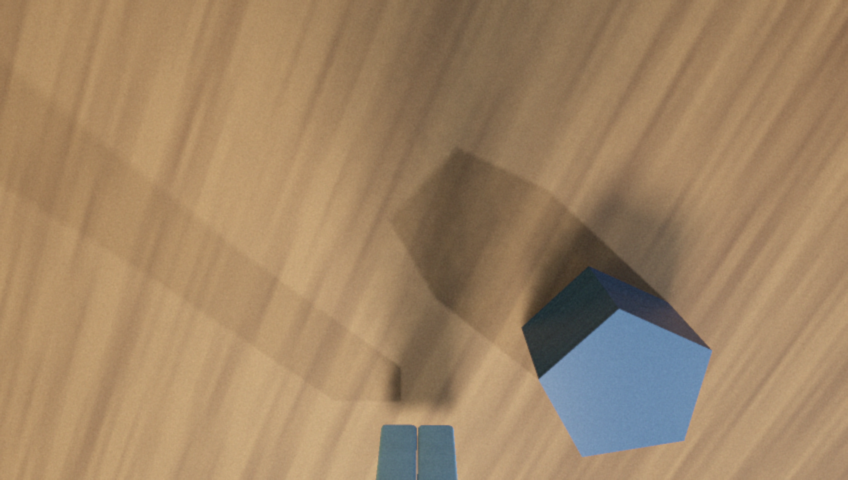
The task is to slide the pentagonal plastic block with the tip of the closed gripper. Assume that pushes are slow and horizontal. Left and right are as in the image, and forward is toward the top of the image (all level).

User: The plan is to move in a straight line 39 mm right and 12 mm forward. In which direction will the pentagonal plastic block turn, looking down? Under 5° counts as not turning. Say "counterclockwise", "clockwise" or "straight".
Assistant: counterclockwise

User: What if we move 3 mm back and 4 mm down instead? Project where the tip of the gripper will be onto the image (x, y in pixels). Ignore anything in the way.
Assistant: (417, 441)

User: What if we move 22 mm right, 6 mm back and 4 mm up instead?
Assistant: (503, 470)
